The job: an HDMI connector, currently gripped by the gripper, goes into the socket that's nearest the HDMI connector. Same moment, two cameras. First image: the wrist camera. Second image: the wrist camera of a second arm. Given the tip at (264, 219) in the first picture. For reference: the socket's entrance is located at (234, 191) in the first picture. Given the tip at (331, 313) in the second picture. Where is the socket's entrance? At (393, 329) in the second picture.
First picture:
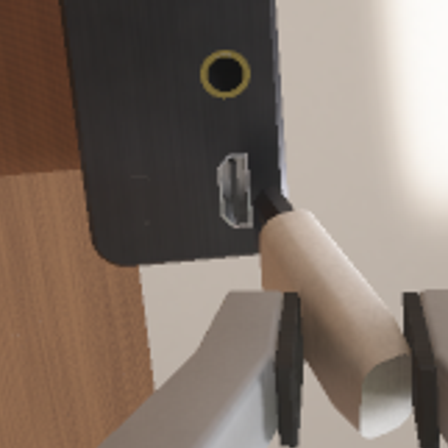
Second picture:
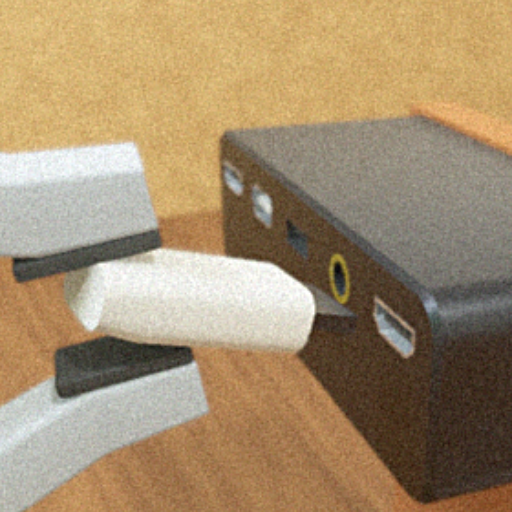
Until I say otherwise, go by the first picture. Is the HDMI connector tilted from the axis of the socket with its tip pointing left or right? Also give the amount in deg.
Left, 18 degrees
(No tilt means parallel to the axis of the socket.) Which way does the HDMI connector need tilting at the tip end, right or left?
Right
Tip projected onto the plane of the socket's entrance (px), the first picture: (259, 192)
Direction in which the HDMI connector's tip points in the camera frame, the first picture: [-0.38, -0.37, 0.85]
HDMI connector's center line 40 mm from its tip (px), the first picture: (387, 396)
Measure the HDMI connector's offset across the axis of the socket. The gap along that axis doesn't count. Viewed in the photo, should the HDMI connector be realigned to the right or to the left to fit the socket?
Left
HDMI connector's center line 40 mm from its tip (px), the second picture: (84, 287)
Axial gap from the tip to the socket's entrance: 11 mm
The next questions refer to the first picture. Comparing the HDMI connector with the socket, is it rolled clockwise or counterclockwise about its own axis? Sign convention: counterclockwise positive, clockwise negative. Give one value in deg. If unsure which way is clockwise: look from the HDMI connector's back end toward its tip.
0
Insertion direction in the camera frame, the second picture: [0.92, -0.17, 0.36]
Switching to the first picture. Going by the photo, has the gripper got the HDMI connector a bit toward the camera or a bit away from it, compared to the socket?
A bit away from the camera, 1 mm.
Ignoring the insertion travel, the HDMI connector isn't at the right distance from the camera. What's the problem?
It's too far from the camera.
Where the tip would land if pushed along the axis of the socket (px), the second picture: (396, 303)
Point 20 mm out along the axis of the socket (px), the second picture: (277, 348)
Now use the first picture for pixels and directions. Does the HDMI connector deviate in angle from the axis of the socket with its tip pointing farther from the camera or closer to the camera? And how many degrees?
Closer, 12 degrees
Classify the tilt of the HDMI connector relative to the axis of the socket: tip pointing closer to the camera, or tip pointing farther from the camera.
Closer
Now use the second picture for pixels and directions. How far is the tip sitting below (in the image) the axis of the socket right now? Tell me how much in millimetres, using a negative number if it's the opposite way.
-4
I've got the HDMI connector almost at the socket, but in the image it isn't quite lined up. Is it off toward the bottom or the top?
top
